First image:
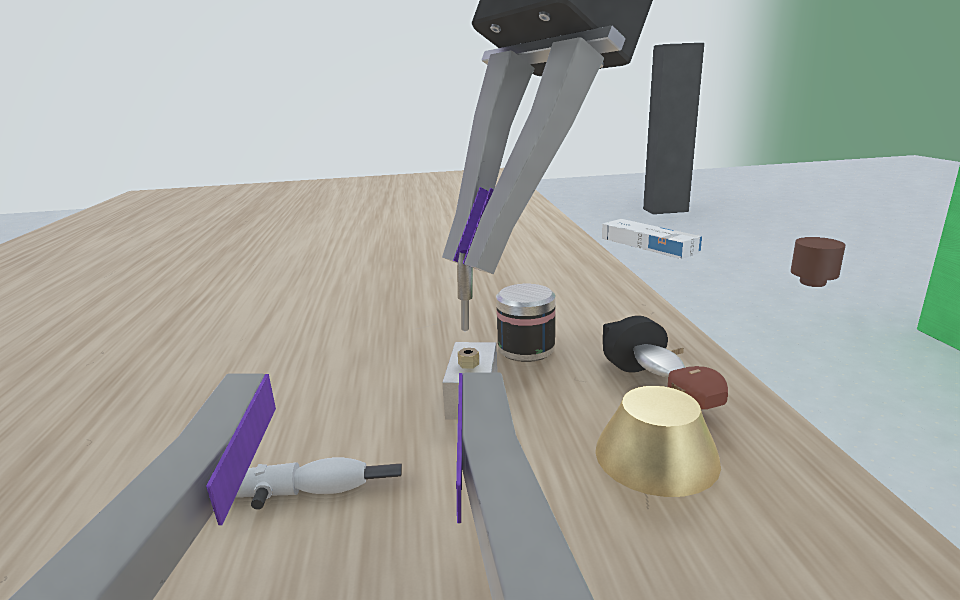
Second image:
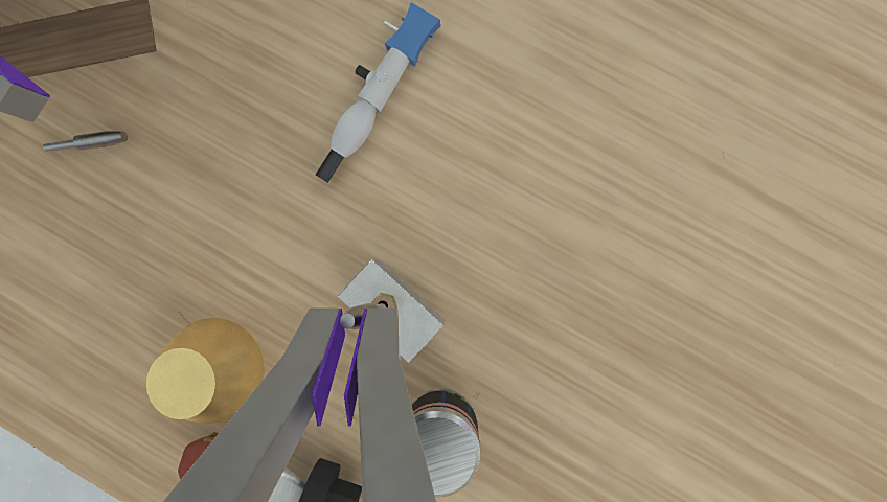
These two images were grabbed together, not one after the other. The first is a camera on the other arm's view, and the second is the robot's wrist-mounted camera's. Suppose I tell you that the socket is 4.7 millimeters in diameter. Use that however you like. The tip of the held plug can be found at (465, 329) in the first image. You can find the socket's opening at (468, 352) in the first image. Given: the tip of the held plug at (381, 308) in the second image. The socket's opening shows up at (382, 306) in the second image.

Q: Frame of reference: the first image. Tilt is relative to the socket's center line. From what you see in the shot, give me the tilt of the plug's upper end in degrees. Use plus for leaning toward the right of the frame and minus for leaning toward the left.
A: 2.8°
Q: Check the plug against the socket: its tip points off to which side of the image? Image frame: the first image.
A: Left
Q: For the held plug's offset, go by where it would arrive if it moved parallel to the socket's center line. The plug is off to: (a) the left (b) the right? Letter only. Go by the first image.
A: a
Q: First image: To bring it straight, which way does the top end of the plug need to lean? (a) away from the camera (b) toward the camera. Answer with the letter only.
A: a
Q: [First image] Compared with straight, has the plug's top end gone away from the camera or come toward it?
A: Toward
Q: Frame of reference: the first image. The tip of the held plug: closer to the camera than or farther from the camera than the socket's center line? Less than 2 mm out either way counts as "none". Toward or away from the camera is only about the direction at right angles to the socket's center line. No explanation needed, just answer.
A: none
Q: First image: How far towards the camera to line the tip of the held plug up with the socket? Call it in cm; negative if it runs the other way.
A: +0.14
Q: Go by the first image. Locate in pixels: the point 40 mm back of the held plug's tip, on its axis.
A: (465, 254)
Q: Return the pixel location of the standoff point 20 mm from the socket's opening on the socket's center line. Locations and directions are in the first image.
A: (466, 315)
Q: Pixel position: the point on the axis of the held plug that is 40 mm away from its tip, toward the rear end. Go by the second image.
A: (348, 320)
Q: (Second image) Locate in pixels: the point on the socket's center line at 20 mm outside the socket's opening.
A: (373, 310)
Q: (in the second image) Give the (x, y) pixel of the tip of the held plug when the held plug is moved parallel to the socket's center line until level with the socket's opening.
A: (386, 306)
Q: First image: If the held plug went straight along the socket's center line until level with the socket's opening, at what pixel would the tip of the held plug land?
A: (466, 350)
